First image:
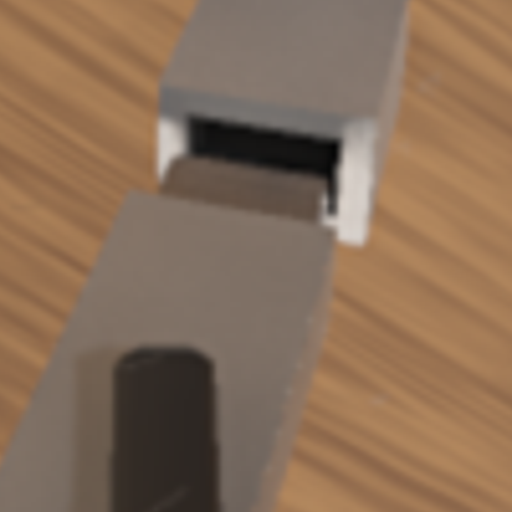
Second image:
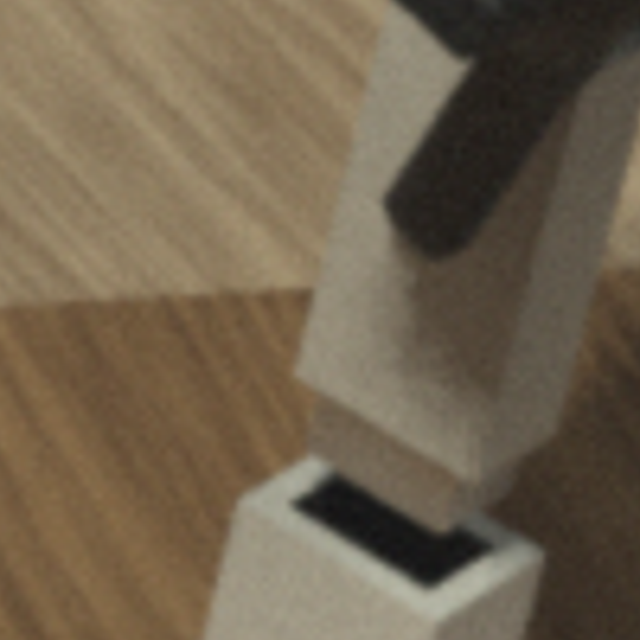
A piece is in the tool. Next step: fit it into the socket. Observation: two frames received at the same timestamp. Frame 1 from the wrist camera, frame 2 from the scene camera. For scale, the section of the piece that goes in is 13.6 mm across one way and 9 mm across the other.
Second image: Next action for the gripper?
It's lined up and straight, so guide it straight in.
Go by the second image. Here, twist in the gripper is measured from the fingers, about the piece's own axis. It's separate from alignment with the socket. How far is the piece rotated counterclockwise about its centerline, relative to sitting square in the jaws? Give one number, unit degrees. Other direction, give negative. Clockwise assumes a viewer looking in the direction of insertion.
0
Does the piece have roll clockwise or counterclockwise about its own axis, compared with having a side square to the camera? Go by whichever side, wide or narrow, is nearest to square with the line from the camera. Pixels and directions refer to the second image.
clockwise
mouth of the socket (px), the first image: (262, 167)
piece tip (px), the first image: (249, 204)
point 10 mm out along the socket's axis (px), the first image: (235, 241)
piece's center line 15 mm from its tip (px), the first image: (204, 327)
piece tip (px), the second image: (405, 473)
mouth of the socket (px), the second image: (391, 526)
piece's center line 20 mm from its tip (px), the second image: (461, 264)
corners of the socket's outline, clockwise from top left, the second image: (285, 504), (355, 461), (498, 548), (428, 593)
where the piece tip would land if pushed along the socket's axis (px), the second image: (391, 526)
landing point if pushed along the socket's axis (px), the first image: (262, 167)
